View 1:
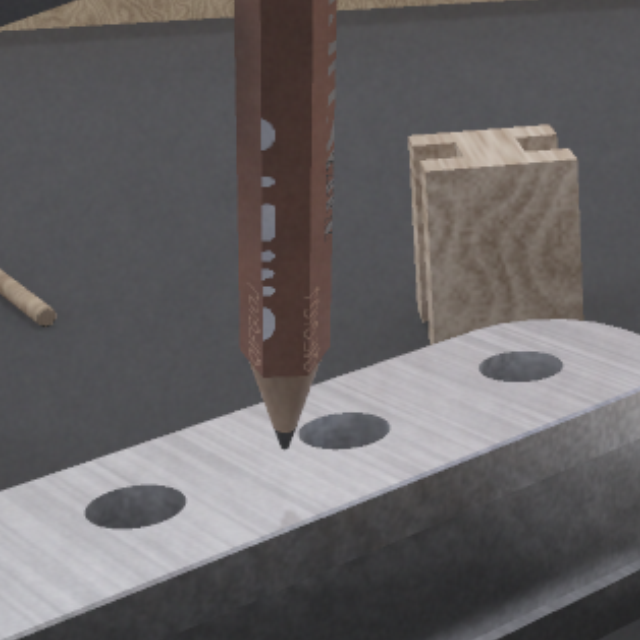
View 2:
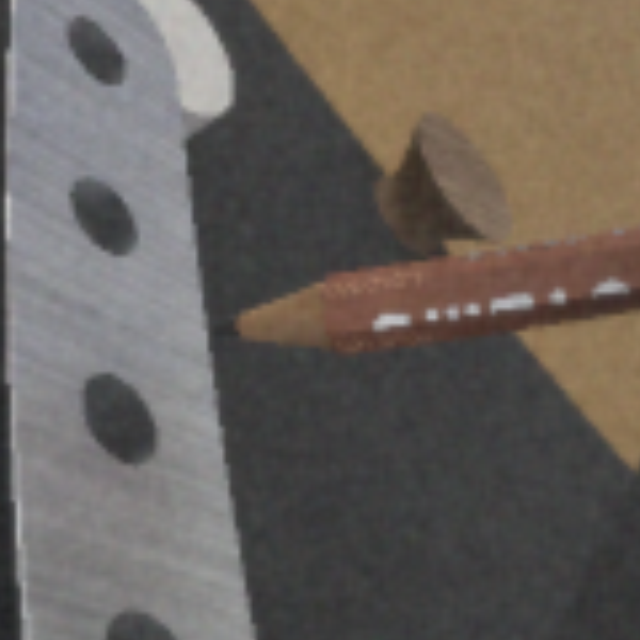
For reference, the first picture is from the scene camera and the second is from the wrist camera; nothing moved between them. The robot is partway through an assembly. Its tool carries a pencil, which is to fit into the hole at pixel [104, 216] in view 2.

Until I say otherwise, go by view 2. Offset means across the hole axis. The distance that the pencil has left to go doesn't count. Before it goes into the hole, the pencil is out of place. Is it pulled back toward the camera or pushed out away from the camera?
Pulled back

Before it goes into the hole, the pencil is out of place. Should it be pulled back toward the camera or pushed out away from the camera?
Pushed out

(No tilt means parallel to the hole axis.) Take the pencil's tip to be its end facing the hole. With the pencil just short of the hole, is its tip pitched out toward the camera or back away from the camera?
Out toward the camera

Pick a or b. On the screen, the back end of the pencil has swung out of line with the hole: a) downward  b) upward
a

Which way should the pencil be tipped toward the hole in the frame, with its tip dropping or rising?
dropping

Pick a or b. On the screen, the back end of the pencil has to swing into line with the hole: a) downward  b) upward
b

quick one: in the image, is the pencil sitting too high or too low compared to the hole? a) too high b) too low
b

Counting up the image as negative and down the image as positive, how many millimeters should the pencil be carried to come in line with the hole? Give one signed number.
-19 mm

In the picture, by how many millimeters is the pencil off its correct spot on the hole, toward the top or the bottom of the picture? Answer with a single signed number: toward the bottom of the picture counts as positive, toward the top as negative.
+19 mm
